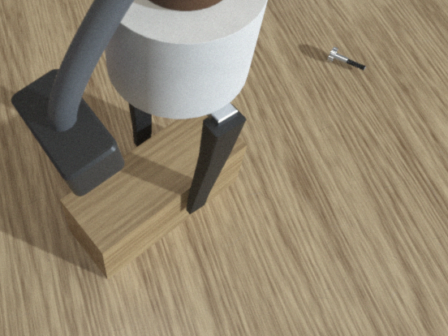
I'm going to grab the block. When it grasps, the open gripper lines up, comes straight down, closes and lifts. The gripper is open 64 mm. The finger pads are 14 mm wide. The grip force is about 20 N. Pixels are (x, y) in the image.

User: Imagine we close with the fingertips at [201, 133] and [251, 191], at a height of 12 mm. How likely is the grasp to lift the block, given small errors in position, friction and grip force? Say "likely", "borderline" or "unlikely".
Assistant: borderline
